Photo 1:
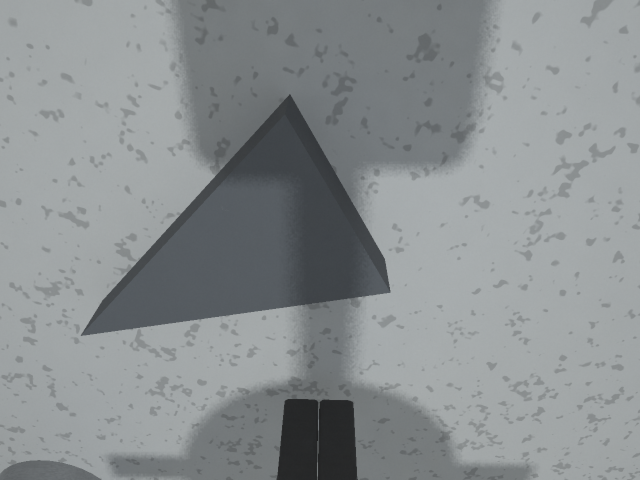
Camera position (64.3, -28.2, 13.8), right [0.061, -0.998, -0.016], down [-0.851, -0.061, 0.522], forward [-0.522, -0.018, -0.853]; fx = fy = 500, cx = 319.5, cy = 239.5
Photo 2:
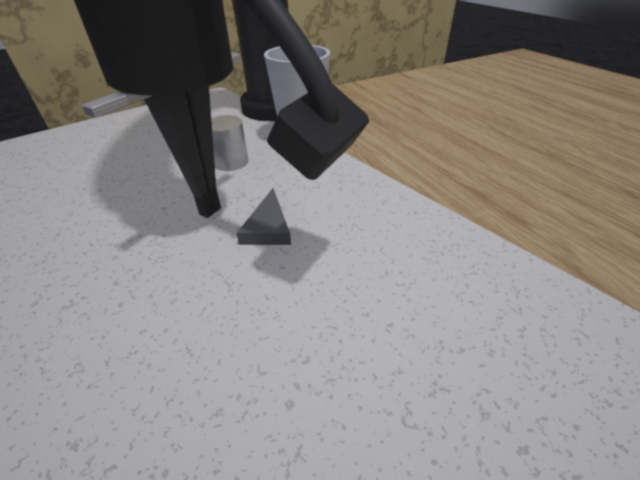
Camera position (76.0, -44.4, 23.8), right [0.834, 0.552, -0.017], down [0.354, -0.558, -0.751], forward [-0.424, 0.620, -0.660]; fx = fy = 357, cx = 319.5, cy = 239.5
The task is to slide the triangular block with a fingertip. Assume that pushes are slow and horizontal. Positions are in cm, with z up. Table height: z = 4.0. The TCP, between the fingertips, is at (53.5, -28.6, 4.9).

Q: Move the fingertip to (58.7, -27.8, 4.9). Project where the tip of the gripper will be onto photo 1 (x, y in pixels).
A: (291, 245)

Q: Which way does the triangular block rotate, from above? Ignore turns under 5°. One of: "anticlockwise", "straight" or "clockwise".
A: anticlockwise
